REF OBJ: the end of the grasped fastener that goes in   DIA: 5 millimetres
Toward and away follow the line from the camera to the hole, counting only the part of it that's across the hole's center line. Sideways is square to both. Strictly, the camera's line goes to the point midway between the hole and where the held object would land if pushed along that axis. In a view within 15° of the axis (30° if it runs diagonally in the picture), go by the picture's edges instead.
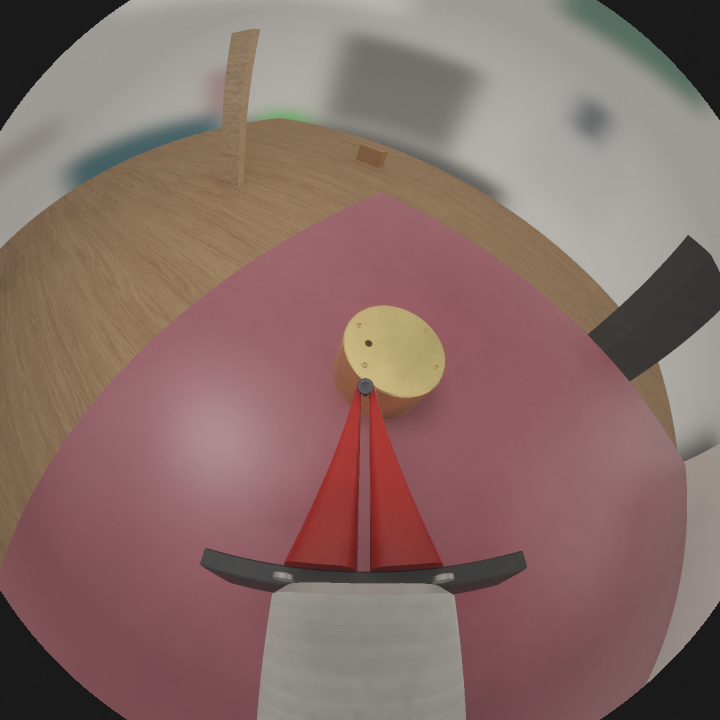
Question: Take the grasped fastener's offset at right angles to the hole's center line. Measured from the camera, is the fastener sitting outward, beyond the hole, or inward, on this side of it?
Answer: Inward

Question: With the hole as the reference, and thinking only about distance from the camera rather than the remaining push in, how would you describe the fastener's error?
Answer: Closer to the camera than the target

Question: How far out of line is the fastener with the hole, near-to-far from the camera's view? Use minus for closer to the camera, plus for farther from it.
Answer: -34.8 mm

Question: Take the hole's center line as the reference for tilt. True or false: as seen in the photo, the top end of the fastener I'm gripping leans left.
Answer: True

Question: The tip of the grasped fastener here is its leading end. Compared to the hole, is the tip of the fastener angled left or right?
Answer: Right.

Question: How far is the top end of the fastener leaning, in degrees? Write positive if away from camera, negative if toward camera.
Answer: -24°

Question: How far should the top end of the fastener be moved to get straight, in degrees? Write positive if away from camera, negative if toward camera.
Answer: +24°
